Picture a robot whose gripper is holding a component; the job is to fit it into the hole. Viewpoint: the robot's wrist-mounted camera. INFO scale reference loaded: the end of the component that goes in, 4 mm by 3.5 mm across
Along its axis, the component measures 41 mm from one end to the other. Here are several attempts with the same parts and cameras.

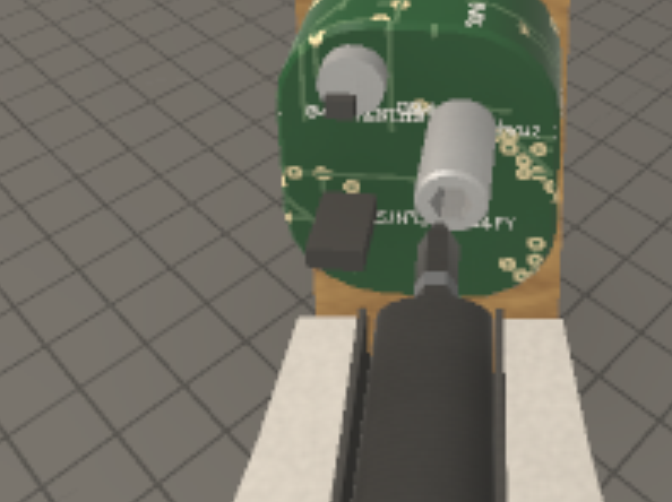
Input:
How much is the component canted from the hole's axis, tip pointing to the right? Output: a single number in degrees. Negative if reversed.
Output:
-4
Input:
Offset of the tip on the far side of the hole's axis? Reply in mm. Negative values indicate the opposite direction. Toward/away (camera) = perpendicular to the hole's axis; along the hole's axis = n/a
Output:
0.8
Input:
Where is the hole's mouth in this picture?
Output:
[451, 203]

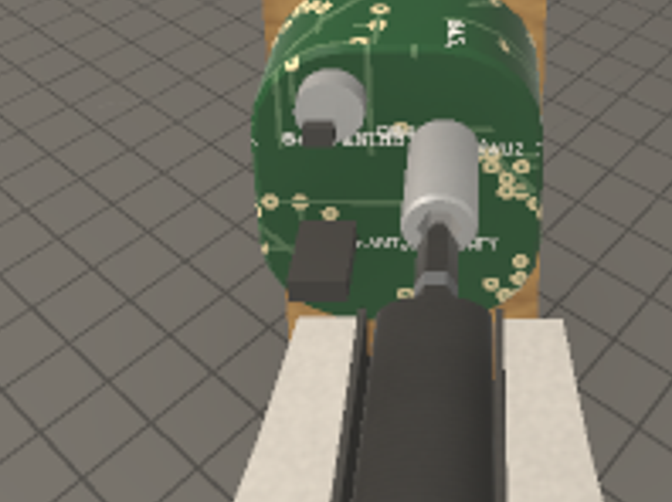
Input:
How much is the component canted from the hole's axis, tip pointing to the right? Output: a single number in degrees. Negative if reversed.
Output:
0
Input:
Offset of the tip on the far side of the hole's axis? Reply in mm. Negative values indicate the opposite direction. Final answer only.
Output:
-0.1
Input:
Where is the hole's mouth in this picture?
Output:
[439, 228]

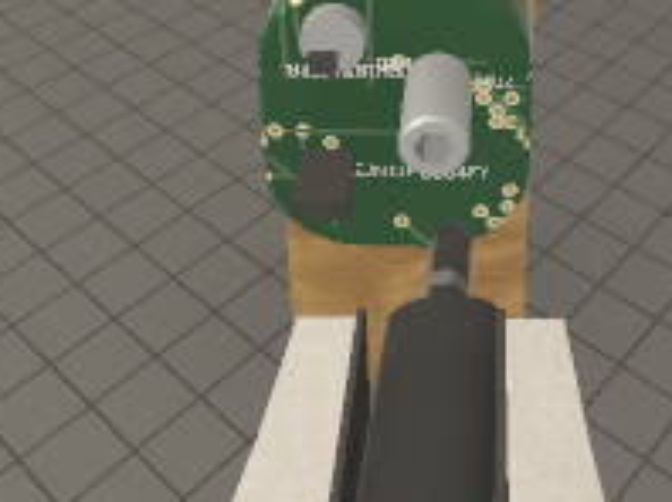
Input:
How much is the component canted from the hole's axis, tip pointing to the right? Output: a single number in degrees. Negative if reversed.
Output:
3
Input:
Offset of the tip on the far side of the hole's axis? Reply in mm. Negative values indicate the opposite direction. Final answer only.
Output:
1.8
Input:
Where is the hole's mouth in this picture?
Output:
[433, 148]

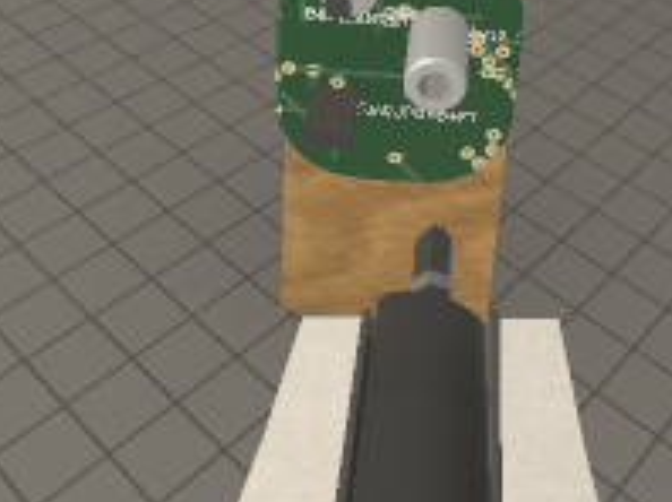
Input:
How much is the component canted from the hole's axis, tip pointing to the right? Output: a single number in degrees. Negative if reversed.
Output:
-1
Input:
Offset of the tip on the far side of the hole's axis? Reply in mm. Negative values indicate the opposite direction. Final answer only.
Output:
-0.2
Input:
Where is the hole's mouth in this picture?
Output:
[434, 87]

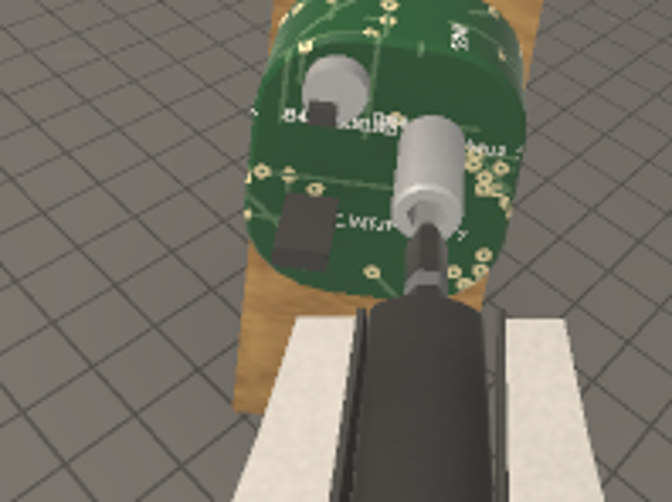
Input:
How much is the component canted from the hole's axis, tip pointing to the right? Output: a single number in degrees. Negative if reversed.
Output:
-2
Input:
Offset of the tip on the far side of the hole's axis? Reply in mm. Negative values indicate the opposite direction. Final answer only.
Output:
-5.0
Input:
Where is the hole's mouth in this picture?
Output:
[426, 215]

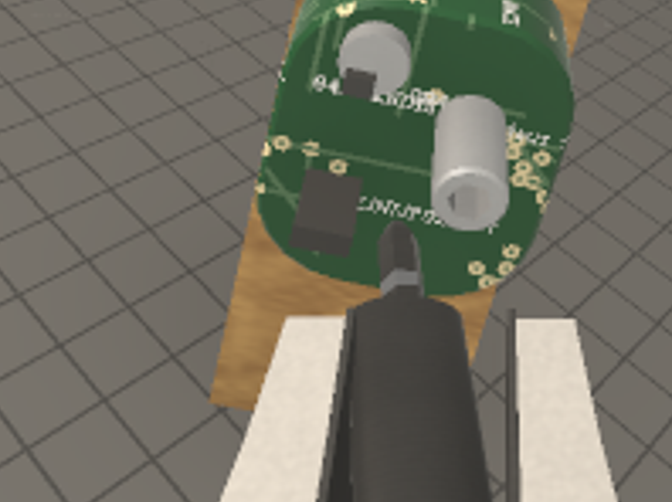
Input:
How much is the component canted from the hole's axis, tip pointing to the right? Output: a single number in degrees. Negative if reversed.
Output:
-9
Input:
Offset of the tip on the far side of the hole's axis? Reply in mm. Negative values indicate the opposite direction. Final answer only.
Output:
3.3
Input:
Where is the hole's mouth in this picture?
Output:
[469, 202]

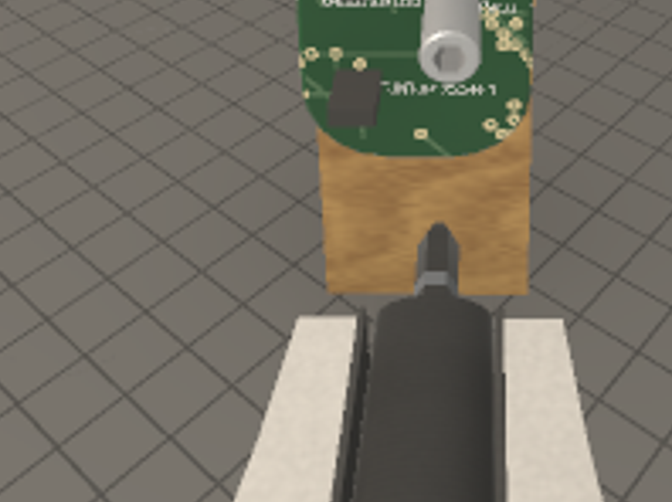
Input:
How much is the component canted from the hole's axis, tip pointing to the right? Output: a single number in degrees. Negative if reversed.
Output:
0
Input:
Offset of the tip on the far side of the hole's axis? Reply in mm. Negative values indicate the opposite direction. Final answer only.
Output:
0.0
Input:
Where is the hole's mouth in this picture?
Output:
[449, 59]

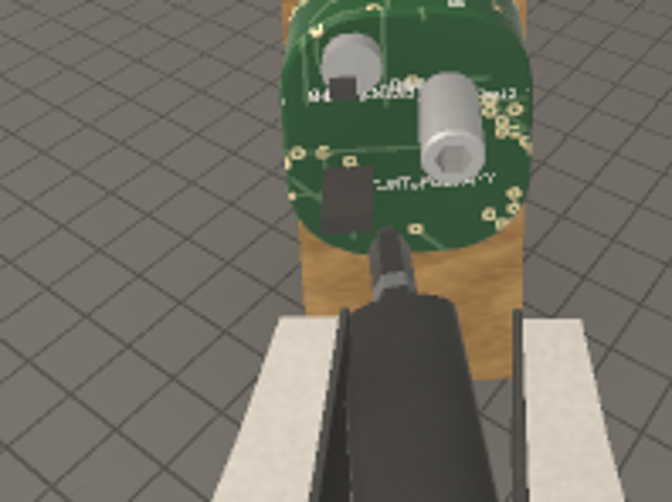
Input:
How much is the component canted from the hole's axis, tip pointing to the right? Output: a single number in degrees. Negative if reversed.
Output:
-6
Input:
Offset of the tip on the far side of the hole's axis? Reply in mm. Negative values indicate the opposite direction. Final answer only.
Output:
-6.1
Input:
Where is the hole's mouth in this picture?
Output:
[453, 159]
